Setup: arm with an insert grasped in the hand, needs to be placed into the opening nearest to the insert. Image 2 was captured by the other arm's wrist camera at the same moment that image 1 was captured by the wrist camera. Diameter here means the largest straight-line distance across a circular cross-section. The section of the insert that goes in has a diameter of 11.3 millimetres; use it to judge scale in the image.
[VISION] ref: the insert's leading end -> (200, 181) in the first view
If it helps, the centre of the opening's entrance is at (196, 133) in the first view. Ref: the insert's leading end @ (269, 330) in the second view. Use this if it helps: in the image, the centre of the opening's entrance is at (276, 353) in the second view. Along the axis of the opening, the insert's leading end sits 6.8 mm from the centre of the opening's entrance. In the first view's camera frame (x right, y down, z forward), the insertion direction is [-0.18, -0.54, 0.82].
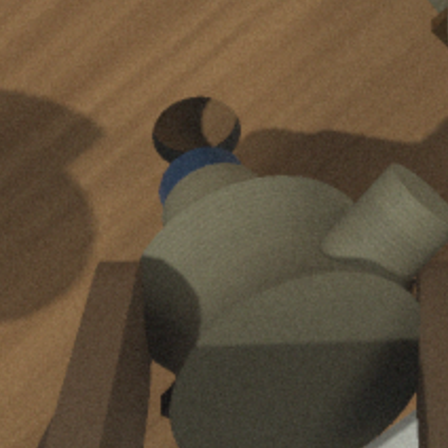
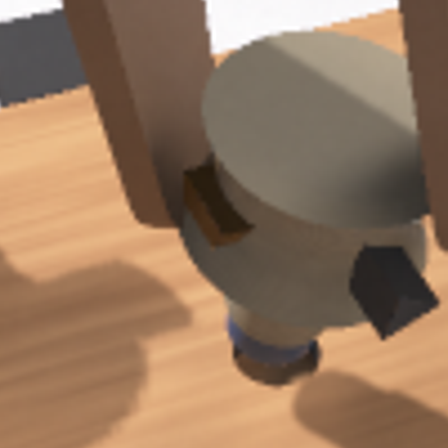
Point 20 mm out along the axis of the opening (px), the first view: (214, 228)
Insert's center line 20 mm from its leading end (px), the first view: (251, 280)
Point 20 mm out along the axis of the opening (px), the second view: (281, 242)
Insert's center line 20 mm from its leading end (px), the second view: (302, 228)
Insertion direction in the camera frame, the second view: [-0.01, 0.70, 0.71]
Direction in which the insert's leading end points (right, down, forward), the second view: [-0.18, 0.63, 0.76]
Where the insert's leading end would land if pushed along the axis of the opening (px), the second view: (267, 366)
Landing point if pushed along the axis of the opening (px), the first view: (194, 150)
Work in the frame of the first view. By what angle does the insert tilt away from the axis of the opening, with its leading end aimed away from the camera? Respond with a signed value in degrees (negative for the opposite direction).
-3
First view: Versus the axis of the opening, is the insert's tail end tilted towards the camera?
No
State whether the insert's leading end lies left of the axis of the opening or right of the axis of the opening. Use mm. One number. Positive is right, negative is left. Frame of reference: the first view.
-1
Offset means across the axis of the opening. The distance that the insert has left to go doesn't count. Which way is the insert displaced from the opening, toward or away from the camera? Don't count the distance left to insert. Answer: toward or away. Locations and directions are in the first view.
away
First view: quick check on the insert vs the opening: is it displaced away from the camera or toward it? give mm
away from the camera, 3 mm
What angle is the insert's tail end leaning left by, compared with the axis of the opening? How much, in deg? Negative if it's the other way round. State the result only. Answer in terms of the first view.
-11
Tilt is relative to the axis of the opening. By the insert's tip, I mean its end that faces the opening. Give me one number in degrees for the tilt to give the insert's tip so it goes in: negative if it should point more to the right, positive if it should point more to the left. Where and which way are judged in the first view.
-11°
